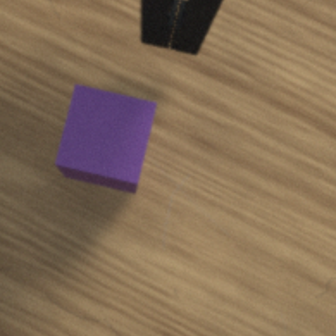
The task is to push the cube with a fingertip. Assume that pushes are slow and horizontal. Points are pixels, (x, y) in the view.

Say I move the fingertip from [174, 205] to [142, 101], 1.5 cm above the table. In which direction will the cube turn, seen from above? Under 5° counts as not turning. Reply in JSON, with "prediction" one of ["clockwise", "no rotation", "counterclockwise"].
{"prediction": "counterclockwise"}

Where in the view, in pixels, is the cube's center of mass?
[107, 142]

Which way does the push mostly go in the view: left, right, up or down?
up
